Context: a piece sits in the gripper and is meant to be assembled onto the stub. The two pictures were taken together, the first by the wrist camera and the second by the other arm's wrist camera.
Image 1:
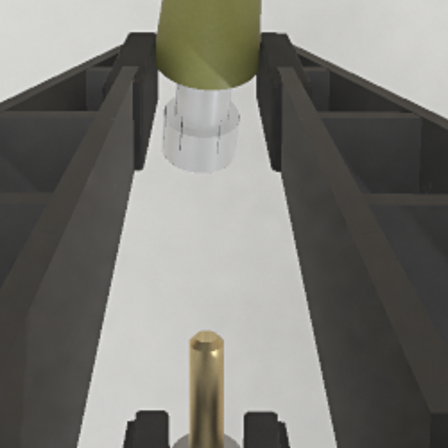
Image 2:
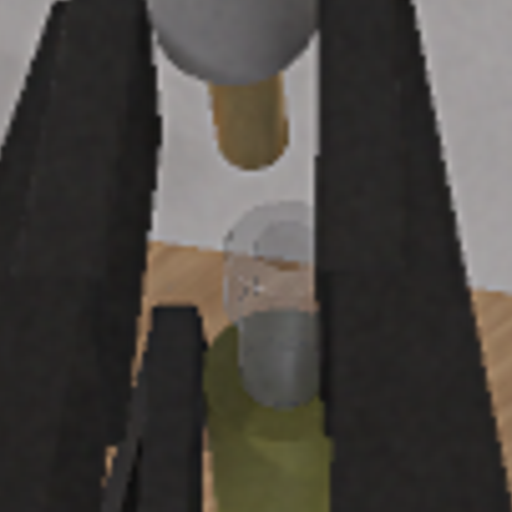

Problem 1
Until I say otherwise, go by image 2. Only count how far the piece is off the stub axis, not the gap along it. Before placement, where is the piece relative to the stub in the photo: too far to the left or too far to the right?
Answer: It's too far to the right.

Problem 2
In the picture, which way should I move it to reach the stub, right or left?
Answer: left

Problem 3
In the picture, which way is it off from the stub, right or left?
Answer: right

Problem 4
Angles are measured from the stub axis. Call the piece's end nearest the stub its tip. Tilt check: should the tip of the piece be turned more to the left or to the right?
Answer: left

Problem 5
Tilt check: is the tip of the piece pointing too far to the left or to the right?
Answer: right

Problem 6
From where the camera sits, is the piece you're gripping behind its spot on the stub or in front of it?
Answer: Behind

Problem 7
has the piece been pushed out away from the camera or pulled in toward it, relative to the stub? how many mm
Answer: pushed out away from the camera, 4.8 mm

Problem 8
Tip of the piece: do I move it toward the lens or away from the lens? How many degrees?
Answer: Toward the lens, 20°

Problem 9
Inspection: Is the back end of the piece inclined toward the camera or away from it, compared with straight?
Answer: The back end is inclined 20° toward the camera.

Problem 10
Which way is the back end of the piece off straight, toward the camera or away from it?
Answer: Toward the camera, by 20°.
